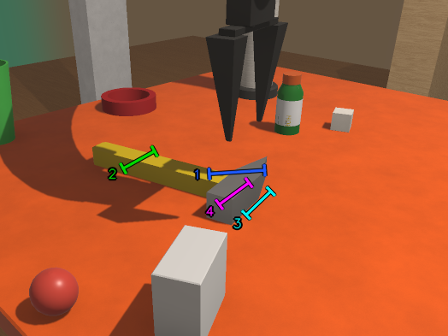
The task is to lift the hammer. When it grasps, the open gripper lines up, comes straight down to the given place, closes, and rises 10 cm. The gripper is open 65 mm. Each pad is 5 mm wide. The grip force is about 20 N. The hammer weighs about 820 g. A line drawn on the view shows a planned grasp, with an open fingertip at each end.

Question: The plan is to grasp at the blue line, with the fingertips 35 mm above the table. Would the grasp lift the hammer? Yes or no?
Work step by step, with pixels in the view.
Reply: Open fingertips: (209, 173) and (264, 170)
Way in: clear.
Between the pads: nothing. They close 4 mm short of it.
Answer: No
